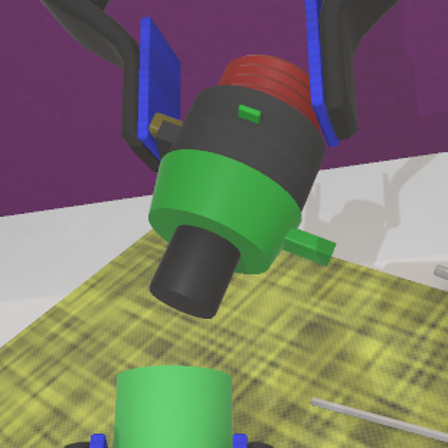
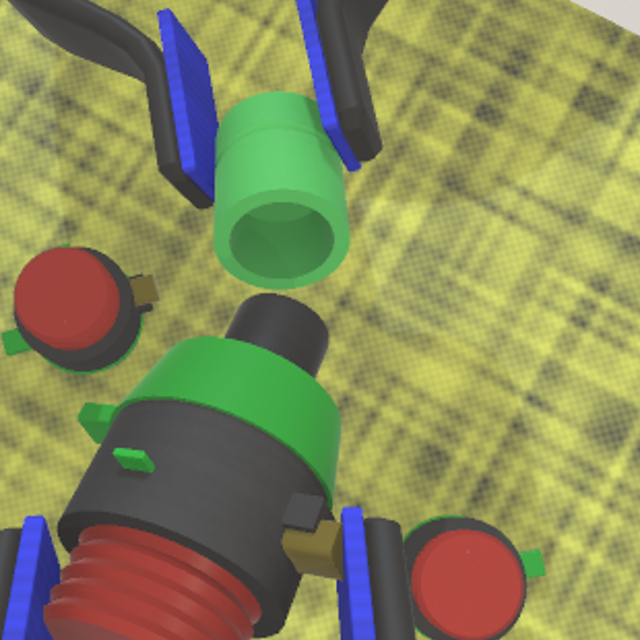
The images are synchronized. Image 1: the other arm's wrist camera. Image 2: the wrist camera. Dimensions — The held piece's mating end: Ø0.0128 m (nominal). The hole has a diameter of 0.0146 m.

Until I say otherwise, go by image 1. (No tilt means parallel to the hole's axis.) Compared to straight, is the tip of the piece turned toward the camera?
No
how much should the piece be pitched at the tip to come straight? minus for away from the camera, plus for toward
+4°
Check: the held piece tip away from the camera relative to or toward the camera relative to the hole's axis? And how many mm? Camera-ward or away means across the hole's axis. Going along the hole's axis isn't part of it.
2 mm away
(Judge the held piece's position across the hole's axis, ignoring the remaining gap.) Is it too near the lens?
No
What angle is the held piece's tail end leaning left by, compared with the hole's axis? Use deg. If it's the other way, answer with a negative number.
-22
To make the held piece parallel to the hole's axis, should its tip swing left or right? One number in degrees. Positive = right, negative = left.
22
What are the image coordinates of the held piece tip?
(181, 303)
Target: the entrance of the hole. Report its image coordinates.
(174, 378)
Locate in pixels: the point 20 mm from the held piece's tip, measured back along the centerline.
(224, 206)
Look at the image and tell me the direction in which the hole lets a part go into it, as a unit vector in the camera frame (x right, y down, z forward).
[0.00, 0.94, -0.34]
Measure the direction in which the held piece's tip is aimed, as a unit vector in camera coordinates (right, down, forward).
[-0.38, 0.88, -0.28]
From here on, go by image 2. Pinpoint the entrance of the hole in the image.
(281, 242)
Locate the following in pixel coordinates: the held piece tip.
(284, 324)
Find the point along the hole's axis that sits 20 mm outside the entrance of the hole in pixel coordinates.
(286, 351)
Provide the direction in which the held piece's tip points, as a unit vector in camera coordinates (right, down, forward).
[0.35, -0.74, 0.57]
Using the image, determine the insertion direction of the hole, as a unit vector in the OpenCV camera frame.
[-0.03, -0.73, 0.68]
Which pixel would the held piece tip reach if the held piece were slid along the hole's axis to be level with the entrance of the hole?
(281, 252)
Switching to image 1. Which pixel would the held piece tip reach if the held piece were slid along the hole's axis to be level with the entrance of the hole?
(179, 380)
